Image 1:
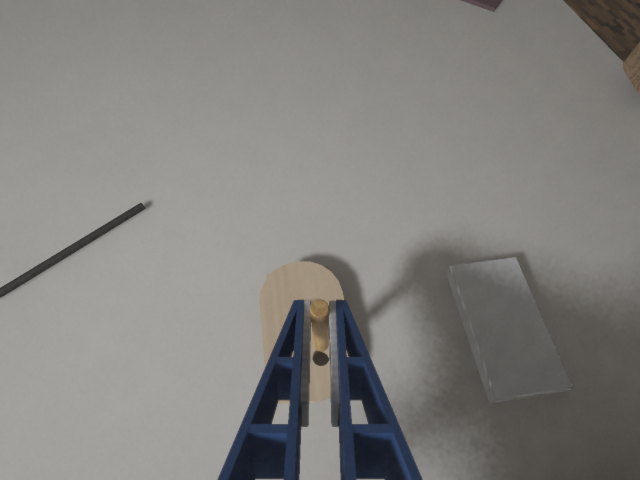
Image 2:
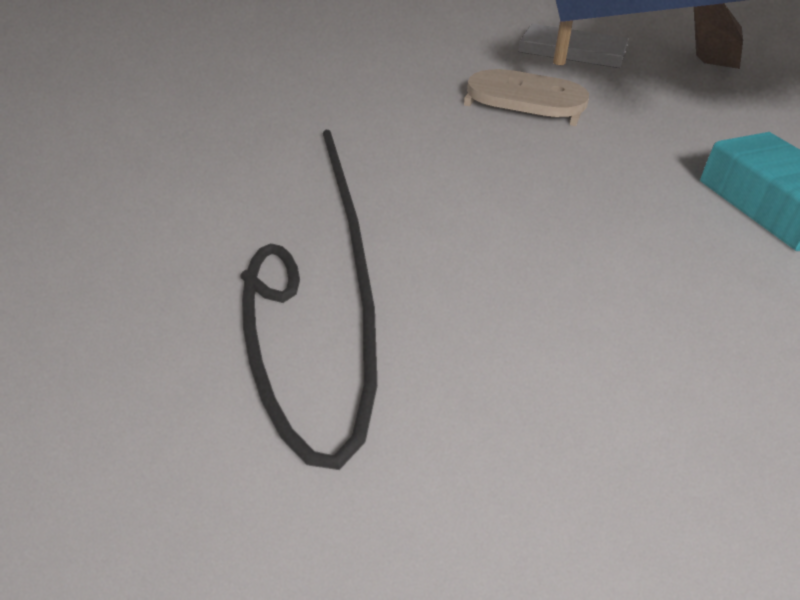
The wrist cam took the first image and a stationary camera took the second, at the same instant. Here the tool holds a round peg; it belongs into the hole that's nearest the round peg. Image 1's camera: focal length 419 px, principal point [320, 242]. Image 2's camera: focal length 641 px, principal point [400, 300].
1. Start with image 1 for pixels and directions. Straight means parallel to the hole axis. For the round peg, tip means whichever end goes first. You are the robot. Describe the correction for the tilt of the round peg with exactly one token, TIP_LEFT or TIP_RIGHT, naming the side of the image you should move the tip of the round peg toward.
TIP_LEFT
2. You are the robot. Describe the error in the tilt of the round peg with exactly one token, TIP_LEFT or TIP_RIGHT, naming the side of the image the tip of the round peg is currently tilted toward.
TIP_RIGHT
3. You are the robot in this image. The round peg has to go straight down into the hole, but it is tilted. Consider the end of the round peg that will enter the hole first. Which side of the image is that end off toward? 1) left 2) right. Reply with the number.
2
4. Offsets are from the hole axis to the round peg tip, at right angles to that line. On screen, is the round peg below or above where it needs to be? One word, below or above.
above
